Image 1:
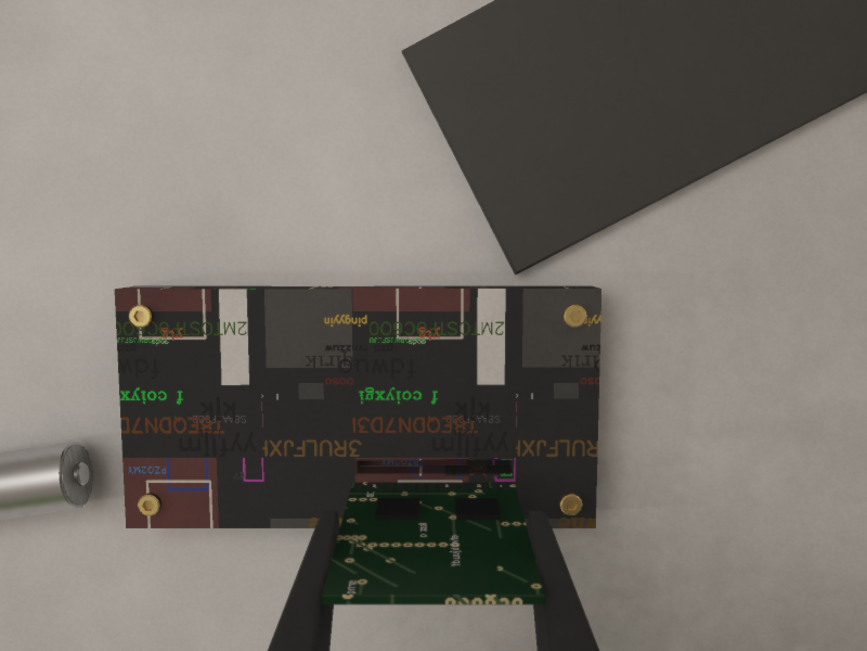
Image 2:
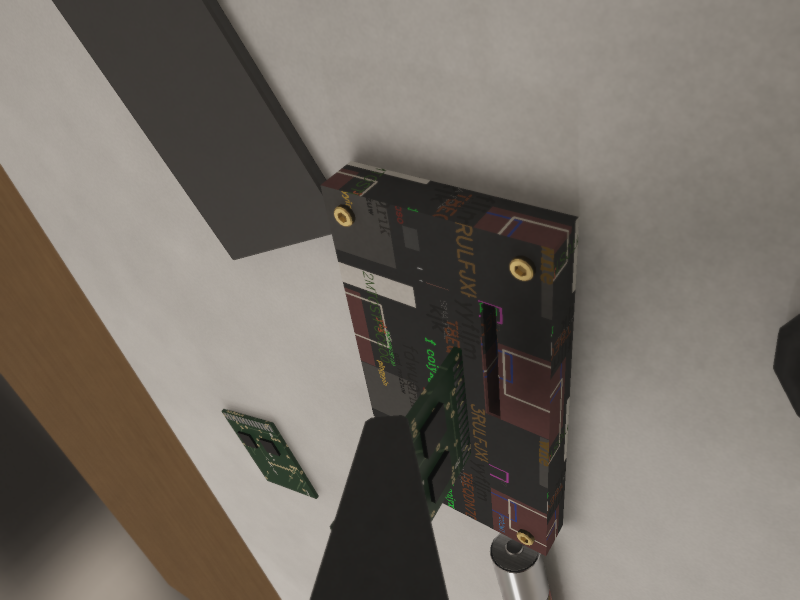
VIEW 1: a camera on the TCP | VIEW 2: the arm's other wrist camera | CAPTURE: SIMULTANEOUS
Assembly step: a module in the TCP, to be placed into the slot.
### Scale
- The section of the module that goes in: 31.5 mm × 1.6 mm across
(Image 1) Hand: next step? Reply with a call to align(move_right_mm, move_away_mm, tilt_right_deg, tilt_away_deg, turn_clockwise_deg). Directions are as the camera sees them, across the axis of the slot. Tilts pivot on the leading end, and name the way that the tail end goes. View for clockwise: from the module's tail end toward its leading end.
align(0.3, -0.1, 0, -4, 0)
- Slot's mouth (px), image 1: (434, 467)
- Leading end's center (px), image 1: (433, 485)
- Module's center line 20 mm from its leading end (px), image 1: (433, 532)
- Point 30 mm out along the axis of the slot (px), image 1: (435, 520)
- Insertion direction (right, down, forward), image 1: [0.00, -0.11, 0.99]
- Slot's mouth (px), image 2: (491, 364)
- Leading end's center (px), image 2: (463, 403)
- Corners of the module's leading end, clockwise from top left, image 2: (454, 345), (462, 348), (471, 453), (464, 450)
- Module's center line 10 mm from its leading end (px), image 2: (440, 440)
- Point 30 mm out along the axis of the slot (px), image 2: (411, 470)
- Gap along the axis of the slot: 11.4 mm
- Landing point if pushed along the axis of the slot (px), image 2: (491, 365)
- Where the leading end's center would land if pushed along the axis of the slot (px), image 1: (433, 467)
